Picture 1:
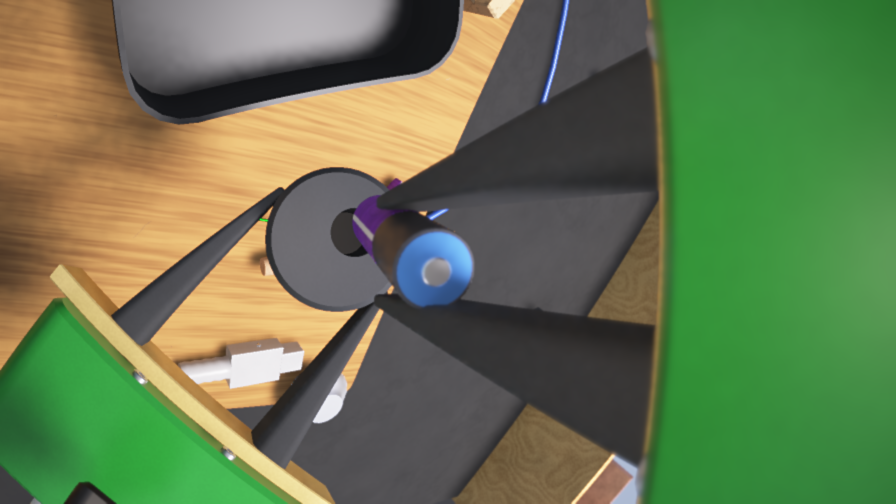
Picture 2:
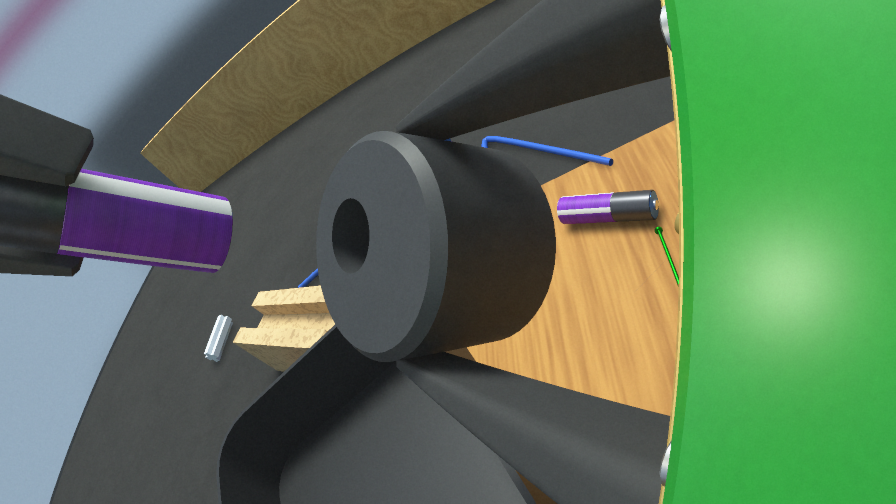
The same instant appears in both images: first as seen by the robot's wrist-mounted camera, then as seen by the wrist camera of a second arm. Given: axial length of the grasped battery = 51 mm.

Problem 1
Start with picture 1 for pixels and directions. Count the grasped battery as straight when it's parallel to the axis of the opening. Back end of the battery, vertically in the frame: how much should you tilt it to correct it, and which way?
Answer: 10.9°, up
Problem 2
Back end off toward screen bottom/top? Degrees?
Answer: Toward screen bottom, 10.9°
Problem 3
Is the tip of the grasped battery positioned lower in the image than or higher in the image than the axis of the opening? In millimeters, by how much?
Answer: Higher, 3 mm
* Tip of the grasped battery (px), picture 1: [379, 221]
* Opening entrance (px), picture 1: [355, 232]
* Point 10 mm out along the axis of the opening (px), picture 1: [359, 232]
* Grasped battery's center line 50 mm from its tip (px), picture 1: [435, 270]
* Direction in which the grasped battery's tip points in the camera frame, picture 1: [-0.32, -0.22, 0.92]
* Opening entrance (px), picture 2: [349, 235]
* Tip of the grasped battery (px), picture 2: [218, 234]
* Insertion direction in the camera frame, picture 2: [0.75, -0.02, 0.66]
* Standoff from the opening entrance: 27 mm
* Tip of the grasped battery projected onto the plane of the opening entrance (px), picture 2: [340, 234]
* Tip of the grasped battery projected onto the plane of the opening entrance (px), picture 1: [364, 224]
